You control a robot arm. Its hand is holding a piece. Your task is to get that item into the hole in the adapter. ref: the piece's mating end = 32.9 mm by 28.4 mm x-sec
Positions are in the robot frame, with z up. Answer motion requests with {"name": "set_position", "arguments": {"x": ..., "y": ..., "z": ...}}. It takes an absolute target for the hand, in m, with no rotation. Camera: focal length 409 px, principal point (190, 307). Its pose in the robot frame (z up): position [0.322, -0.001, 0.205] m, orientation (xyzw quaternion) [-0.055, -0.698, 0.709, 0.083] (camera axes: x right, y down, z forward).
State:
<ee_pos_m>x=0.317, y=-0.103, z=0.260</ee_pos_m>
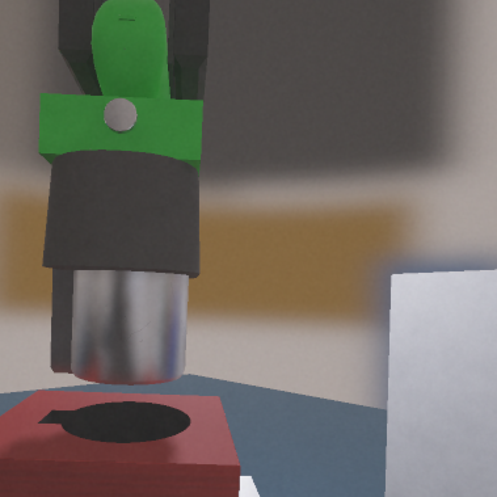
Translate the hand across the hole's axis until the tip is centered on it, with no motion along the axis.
{"name": "set_position", "arguments": {"x": 0.317, "y": -0.100, "z": 0.260}}
